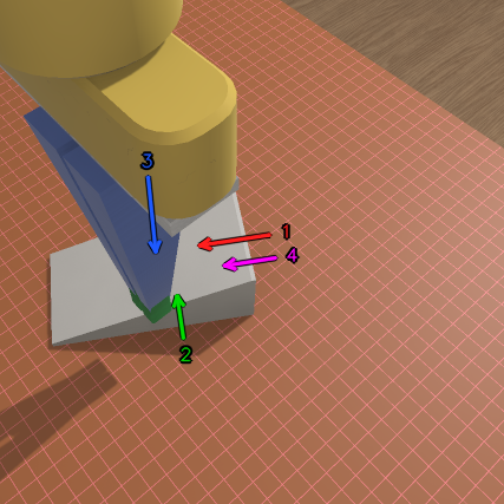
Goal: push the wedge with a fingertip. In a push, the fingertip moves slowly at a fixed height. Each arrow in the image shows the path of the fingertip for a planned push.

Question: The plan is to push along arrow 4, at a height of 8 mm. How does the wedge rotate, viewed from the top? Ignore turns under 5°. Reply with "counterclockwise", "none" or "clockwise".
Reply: none

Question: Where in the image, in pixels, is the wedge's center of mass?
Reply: (174, 268)

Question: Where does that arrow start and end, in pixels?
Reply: From (275, 257) to (225, 265)
